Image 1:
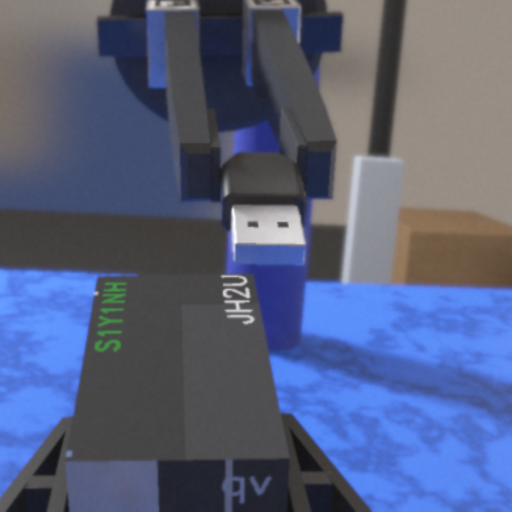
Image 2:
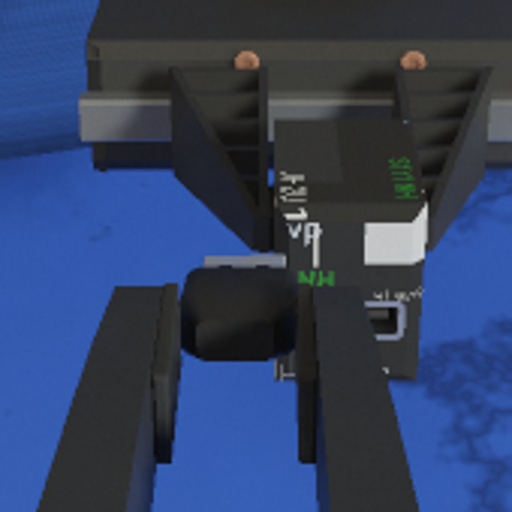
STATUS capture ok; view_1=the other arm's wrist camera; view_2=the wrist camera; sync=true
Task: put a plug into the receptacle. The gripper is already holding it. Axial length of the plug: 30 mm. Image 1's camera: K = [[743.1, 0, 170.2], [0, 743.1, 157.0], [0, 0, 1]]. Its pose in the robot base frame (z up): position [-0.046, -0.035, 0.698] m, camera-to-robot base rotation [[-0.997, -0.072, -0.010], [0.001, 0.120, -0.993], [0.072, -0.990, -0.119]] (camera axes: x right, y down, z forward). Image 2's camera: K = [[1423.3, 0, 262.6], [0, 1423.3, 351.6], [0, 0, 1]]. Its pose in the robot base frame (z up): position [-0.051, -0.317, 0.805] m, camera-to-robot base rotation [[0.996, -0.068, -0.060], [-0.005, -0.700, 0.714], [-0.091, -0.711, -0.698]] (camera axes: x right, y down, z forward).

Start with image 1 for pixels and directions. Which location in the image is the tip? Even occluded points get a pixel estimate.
(269, 254)
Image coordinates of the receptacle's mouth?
(166, 370)
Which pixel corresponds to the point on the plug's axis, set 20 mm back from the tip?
(261, 191)
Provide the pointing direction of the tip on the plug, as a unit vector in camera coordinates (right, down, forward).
[-0.03, 0.51, -0.86]
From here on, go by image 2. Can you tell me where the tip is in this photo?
(245, 269)
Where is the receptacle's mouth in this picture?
(358, 320)
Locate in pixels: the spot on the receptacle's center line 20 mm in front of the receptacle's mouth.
(366, 384)
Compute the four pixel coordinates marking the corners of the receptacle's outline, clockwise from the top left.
(319, 306), (398, 306), (397, 334), (319, 334)
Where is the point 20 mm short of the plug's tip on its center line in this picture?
(239, 314)
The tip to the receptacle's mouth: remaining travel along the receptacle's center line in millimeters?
11.5 mm
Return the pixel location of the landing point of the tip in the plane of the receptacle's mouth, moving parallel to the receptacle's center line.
(246, 236)
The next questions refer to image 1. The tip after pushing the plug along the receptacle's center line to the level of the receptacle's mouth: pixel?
(279, 291)
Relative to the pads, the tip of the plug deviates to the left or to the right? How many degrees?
2° left
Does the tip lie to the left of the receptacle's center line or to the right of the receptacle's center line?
Right
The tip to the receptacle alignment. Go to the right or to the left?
Left
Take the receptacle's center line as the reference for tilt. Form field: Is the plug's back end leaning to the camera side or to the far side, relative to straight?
The back end leans 8° to the camera side.
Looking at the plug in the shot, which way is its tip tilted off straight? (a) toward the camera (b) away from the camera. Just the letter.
b
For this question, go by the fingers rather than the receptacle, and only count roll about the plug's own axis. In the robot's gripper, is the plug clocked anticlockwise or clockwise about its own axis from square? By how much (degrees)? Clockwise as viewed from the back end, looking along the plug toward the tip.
1° anticlockwise
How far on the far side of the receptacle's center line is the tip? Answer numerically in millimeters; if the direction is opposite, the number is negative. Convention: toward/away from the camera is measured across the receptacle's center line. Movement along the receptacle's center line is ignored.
-12.9
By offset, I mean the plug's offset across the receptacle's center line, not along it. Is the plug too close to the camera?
Yes.
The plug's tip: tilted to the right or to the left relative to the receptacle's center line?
Left
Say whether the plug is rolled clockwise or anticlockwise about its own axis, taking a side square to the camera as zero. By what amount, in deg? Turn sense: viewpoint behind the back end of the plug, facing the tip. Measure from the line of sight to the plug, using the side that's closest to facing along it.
10° anticlockwise
